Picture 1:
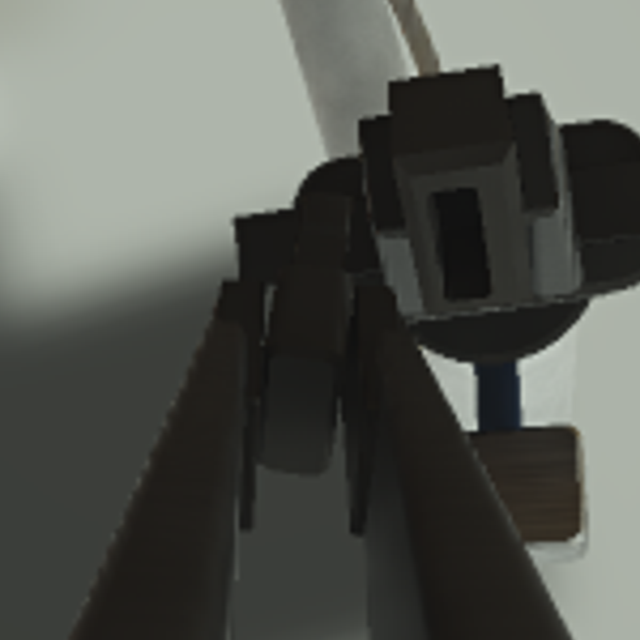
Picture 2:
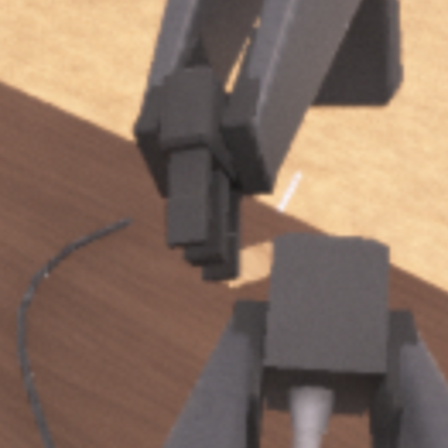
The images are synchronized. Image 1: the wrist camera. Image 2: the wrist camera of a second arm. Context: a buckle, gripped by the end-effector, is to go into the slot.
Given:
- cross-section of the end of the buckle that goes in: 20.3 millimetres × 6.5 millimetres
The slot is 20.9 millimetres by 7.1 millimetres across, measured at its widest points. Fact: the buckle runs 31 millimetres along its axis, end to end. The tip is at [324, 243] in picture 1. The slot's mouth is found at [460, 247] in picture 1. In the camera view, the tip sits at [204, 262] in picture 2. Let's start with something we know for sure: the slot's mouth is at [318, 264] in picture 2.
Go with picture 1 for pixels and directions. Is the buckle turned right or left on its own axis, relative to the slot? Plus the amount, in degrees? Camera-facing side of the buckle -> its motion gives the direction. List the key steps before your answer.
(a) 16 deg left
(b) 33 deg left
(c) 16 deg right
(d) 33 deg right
Across its tip, its midline runs from [301, 240] to [347, 246]
Matched to the slot, that would run from [301, 245] to [347, 241]
So it's rolled about 16° right
So: c

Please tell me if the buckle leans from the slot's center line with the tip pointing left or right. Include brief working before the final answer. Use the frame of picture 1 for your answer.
Tip at [324, 243]
30 mm back along its center line: [298, 413]
If it were straight, that would be at [315, 411]
The difference has a component of 17.7 px left
At about 8.39 px/mm, that's 17.7 / 8.39 = 2.1 mm
Its back end leans asin(2.1 / 30) = 4° that way, so its tip points right
So: Right

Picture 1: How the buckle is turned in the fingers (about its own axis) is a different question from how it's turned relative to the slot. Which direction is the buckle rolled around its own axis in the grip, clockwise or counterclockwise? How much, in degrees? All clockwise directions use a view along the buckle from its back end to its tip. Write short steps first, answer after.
Across its tip, its midline runs from [301, 240] to [347, 246]
Square in the fingers, that would run from [301, 240] to [347, 246]
So it's rolled about 0°
So: 0 deg

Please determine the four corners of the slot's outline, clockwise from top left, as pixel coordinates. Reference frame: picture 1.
[424, 193], [477, 185], [493, 296], [445, 303]

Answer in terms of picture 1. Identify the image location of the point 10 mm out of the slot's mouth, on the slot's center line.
[465, 297]

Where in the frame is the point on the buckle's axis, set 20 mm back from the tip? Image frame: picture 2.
[207, 155]

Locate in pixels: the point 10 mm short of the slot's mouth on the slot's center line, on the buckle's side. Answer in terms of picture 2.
[321, 207]

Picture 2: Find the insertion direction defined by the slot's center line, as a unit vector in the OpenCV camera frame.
[-0.08, 0.94, -0.34]

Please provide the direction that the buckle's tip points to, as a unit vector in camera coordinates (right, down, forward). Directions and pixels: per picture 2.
[-0.01, 0.94, -0.34]

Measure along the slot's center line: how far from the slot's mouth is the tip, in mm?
1.1 mm

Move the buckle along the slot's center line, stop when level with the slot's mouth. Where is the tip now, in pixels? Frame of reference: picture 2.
[204, 268]

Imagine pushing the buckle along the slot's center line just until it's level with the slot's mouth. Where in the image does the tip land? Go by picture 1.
[324, 238]
